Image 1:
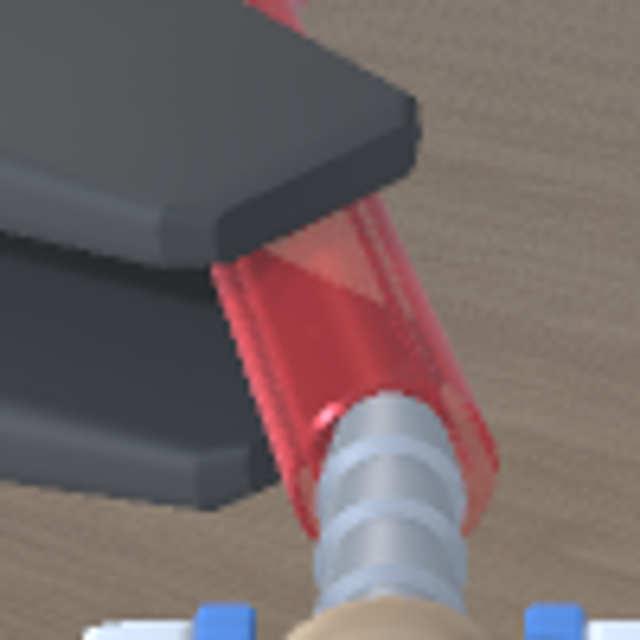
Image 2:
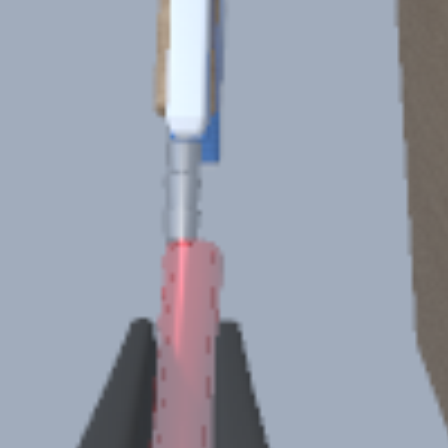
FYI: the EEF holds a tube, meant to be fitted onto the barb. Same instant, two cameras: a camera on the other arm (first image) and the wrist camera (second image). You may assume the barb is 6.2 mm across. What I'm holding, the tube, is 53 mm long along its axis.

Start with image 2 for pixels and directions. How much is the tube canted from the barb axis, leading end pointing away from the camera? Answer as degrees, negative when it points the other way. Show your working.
If it were straight, the tube would be seen about 80° from end-on
It's seen about 69° from end-on
Its rear end leans 80 - 69 = 11° nearer to the camera, so its leading end points further from the camera
So: +11
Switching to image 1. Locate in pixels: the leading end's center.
(396, 480)
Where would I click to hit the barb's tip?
(390, 445)
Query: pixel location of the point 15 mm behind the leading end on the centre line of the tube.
(336, 332)
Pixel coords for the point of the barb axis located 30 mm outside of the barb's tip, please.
(390, 169)
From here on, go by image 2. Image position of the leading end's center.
(193, 248)
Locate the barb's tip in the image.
(180, 242)
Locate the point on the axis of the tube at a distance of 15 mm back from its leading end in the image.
(188, 342)
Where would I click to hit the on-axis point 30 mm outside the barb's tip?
(173, 441)
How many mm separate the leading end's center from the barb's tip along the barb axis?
0.9 mm
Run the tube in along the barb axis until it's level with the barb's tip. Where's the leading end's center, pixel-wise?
(194, 243)
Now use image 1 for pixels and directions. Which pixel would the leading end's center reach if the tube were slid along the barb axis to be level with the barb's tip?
(396, 489)
